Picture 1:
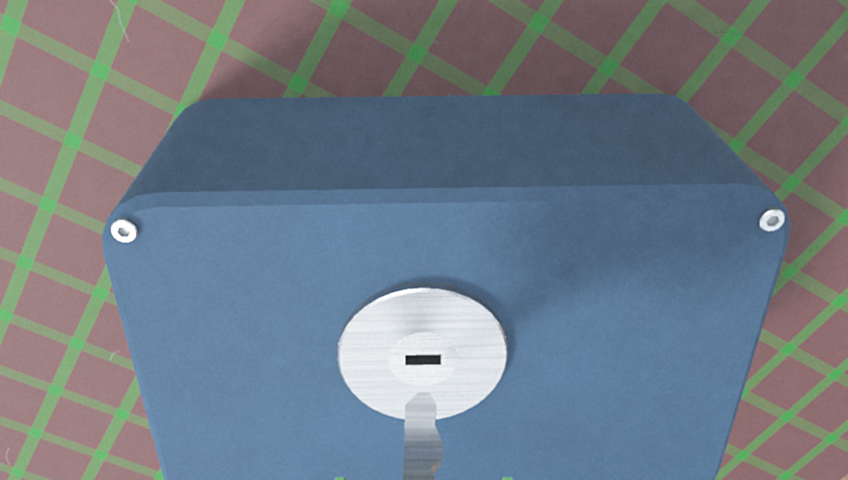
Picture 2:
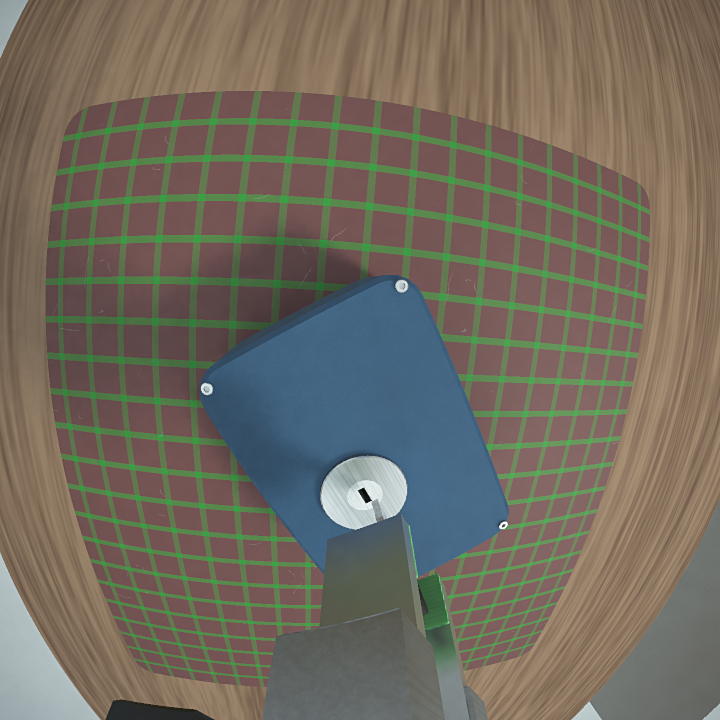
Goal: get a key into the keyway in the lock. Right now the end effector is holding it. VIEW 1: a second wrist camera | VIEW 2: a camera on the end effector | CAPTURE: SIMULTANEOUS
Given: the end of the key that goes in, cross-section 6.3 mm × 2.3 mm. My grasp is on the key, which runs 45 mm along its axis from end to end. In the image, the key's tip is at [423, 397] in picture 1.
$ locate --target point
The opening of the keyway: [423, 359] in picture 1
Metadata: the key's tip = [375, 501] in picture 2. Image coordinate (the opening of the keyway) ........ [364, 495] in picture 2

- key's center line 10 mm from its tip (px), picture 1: [423, 440]
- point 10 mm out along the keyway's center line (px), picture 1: [425, 399]
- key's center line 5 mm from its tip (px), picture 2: [378, 510]
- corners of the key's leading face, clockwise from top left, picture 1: [418, 392], [429, 392], [429, 401], [418, 401]
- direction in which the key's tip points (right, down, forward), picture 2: [-0.16, -0.23, 0.96]
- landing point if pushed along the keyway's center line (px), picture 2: [372, 491]
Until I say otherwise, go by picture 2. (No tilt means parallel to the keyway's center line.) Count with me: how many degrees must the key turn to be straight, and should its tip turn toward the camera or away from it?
1.9 degrees, away from the camera.
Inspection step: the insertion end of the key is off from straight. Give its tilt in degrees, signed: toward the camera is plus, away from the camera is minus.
1.9°
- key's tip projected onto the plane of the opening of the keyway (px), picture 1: [422, 372]
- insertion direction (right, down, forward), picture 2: [-0.15, -0.20, 0.97]
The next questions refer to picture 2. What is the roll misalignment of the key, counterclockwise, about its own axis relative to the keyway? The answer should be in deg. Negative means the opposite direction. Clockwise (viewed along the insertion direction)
0.0
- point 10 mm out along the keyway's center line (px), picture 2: [369, 511]
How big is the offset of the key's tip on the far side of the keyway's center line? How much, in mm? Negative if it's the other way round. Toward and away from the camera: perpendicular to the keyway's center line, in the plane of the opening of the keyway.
-1
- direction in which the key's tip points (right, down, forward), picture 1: [0.00, -0.52, 0.86]
